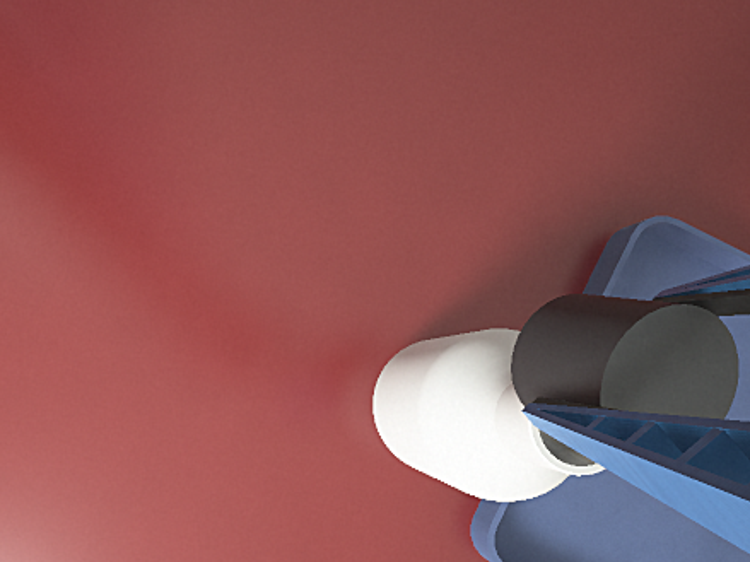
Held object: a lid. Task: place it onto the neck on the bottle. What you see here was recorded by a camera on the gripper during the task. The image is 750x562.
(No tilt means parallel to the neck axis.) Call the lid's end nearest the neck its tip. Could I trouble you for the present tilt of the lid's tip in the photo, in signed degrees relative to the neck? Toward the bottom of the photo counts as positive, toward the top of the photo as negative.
-12°
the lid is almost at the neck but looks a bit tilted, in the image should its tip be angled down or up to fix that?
its tip should be angled down.
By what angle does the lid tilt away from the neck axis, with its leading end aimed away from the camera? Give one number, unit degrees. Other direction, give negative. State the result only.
-11
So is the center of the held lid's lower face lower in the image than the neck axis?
No
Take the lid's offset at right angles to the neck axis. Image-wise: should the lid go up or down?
Down
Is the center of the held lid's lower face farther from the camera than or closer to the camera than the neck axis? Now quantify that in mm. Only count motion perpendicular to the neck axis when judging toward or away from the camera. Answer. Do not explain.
Closer, 7.4 mm
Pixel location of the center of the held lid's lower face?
[569, 359]
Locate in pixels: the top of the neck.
[579, 424]
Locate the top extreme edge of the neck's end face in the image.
[580, 376]
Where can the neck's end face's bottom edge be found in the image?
[579, 473]
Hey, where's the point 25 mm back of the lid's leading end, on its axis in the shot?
[665, 383]
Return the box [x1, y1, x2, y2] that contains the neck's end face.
[531, 376, 627, 473]
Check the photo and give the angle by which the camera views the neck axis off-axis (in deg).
32°
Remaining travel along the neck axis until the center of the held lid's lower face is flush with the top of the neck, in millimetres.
7.8 mm
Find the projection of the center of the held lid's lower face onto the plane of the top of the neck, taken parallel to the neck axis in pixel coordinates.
[551, 360]
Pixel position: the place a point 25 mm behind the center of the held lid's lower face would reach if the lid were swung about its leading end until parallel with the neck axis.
[645, 355]
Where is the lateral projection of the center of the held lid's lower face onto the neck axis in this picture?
[600, 427]
